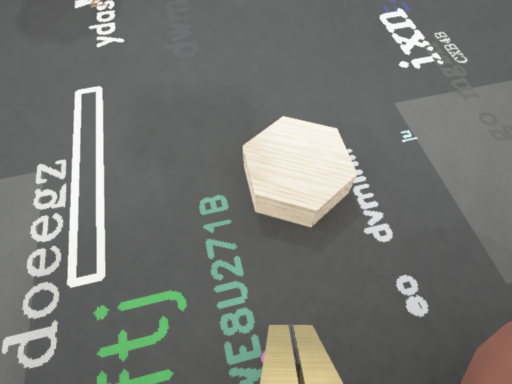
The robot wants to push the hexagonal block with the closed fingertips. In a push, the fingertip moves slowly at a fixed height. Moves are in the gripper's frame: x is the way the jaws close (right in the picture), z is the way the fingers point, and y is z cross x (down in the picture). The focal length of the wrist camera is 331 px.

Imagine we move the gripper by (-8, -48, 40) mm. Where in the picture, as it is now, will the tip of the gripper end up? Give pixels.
(264, 171)

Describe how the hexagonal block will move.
It slides, and turns clockwise by about 20° (seen from above).

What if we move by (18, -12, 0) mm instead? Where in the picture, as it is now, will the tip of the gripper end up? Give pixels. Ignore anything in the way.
(346, 299)
